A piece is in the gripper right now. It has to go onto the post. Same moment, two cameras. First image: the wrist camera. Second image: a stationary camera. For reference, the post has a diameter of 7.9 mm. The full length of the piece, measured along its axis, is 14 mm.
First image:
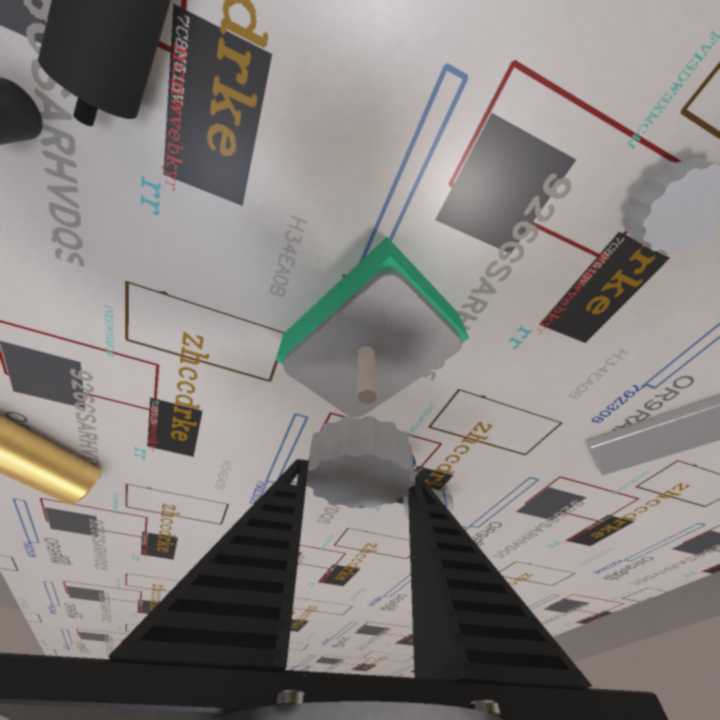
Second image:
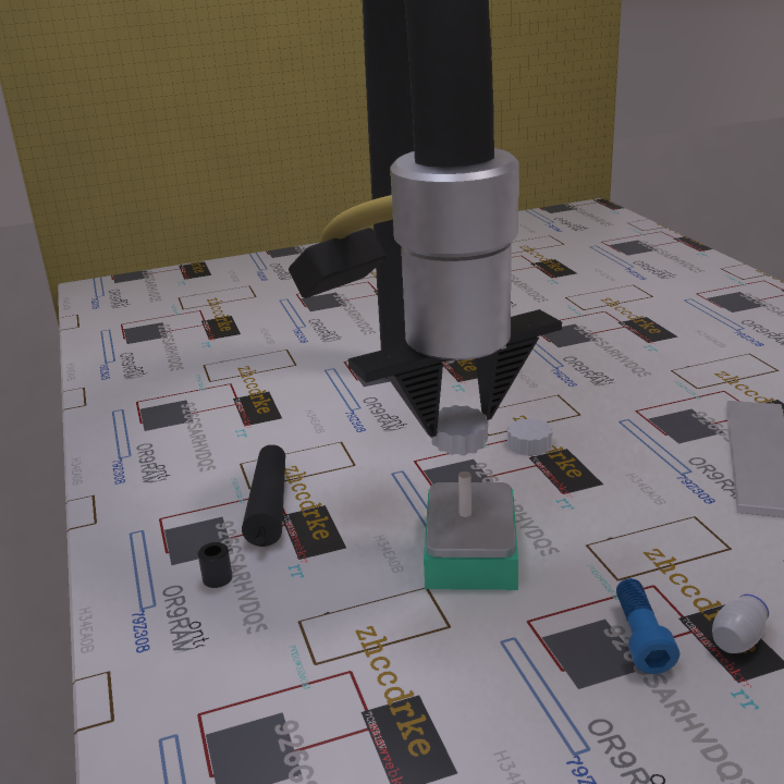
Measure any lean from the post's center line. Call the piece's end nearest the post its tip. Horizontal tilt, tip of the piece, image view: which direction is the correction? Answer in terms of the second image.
Right
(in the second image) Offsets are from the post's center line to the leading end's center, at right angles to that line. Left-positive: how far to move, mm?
-3 mm
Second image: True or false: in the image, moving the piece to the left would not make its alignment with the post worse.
False
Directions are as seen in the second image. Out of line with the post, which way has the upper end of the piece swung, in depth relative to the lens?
Toward the lens
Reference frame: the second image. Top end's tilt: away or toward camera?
toward
